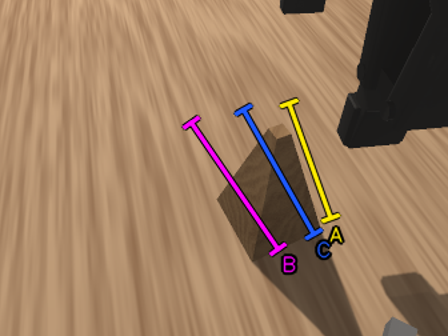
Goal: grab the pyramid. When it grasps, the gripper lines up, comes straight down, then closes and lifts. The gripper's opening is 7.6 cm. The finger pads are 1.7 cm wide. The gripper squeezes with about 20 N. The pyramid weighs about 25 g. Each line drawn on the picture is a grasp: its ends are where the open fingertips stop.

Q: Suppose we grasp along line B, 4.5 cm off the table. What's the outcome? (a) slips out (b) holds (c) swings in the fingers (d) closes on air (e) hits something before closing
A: d
